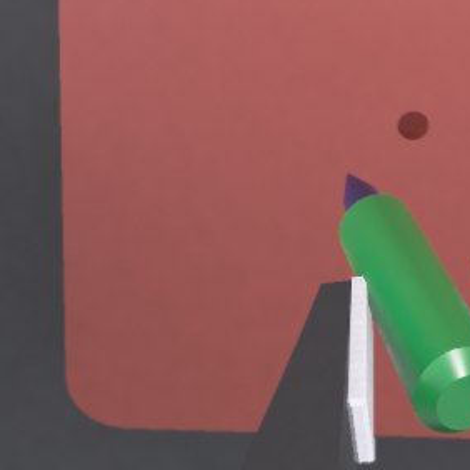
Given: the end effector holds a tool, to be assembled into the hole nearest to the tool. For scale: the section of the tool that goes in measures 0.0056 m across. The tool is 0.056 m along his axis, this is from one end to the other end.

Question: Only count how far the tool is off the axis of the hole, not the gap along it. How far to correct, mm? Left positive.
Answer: -11.9 mm
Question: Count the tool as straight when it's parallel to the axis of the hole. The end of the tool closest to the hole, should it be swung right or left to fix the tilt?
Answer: It should be swung right.
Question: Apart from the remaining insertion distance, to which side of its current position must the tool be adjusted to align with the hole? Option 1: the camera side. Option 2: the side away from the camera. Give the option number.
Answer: 2
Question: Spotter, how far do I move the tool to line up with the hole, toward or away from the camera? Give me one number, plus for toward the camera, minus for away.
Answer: -5.0 mm
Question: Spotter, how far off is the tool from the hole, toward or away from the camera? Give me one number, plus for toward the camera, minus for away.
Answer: +5.0 mm
